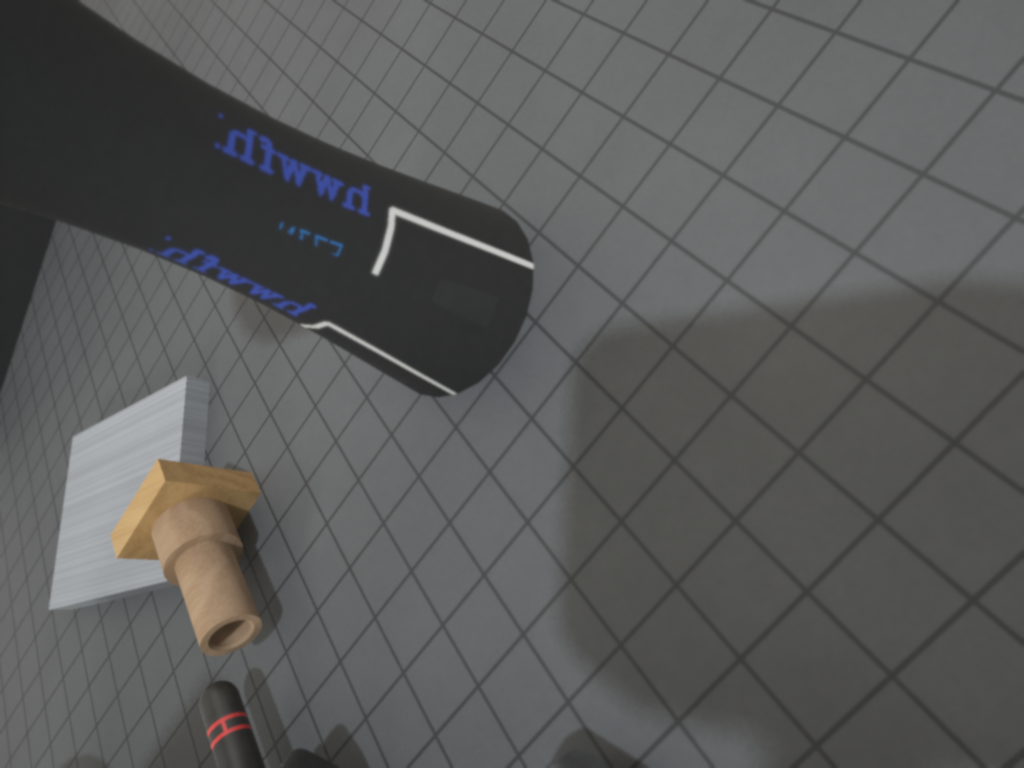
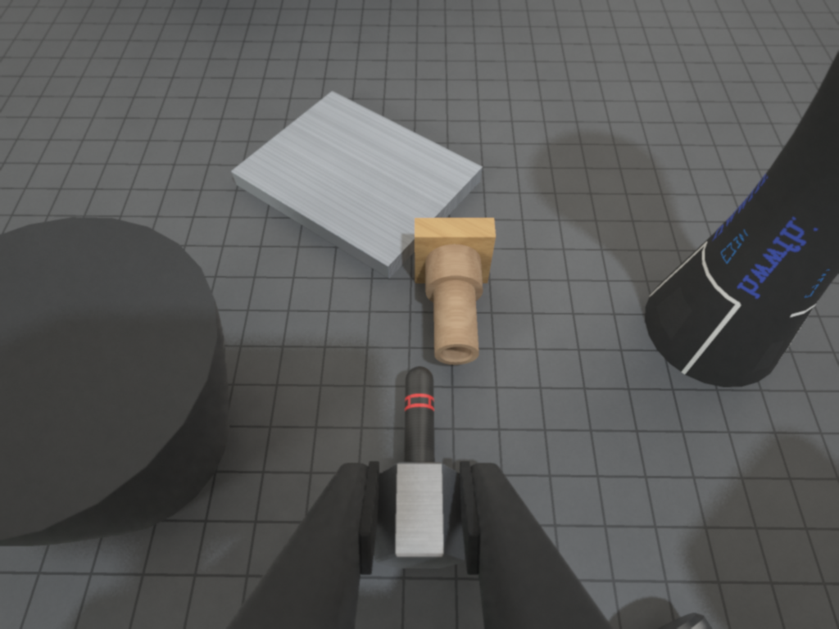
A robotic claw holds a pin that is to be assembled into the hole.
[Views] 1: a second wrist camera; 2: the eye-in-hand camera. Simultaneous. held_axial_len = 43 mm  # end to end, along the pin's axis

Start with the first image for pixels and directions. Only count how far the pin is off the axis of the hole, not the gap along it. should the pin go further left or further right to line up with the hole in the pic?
further right

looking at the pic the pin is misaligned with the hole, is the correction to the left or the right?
to the right

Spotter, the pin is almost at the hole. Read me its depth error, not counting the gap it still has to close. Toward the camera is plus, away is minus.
-7 mm

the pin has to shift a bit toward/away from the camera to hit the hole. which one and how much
toward, 7 mm

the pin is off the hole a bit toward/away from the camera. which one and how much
away, 7 mm
